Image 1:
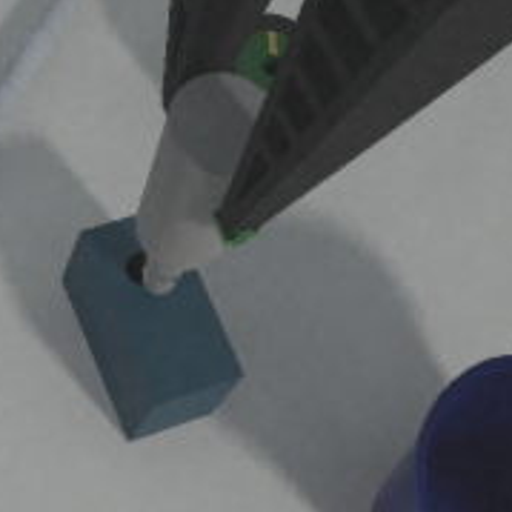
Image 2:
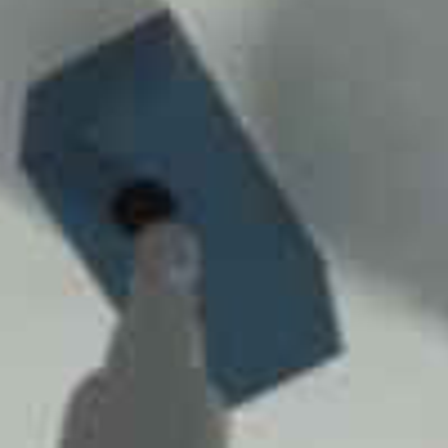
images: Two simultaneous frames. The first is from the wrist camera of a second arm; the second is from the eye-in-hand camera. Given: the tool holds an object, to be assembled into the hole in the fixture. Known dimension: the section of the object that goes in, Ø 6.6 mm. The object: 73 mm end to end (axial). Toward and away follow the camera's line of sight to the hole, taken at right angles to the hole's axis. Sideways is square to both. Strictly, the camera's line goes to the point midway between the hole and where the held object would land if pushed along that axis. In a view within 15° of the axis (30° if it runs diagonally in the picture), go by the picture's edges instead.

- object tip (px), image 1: (158, 278)
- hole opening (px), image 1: (143, 269)
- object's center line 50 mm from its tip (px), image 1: (199, 183)
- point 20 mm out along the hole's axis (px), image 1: (167, 222)
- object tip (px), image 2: (168, 246)
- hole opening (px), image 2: (143, 209)
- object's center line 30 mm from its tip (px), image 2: (147, 422)
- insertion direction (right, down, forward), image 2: [0.00, -0.41, 0.91]
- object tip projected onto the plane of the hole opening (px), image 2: (167, 233)
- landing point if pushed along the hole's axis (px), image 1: (154, 285)
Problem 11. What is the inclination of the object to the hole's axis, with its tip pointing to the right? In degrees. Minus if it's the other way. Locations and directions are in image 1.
2
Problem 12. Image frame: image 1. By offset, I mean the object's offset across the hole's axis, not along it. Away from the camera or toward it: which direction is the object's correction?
Away from the camera.
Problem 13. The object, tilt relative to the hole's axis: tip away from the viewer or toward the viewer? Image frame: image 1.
away
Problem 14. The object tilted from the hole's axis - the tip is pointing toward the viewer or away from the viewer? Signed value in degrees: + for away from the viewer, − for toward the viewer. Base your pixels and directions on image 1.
9
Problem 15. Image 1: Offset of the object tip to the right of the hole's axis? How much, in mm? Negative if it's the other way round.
3.3
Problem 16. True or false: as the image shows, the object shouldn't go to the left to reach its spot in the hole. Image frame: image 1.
False
